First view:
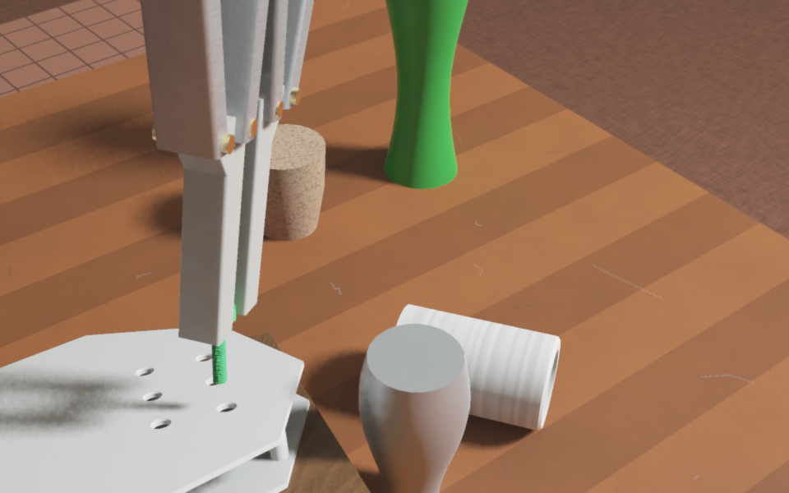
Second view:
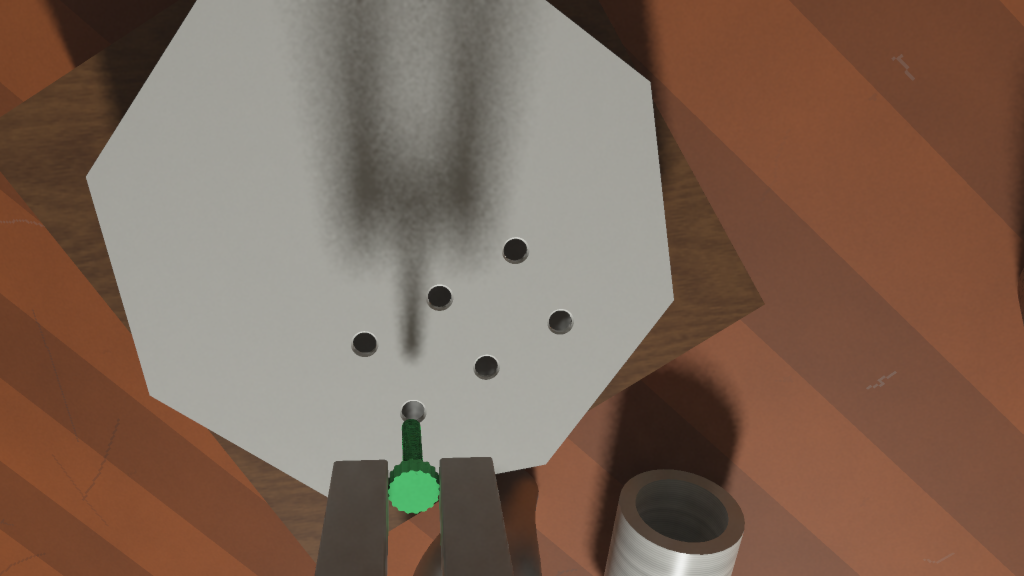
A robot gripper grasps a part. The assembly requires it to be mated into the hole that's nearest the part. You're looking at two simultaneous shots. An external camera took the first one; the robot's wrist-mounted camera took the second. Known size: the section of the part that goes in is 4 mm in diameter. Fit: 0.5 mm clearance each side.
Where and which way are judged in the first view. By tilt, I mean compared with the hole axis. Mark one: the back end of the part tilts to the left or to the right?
right
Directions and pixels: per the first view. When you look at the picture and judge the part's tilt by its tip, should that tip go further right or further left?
The tip should go further right.
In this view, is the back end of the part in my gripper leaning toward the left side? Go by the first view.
No
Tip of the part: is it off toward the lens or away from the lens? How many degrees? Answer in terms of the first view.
Away from the lens, 2°
